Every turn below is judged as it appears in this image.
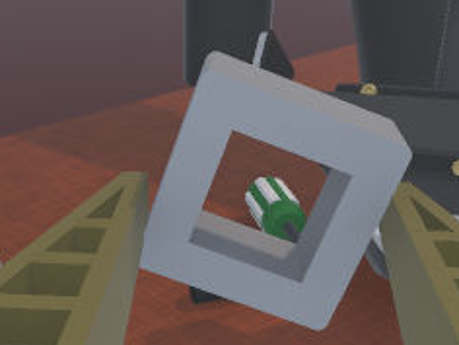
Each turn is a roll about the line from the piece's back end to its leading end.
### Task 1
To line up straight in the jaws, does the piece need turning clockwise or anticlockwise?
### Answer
Anticlockwise
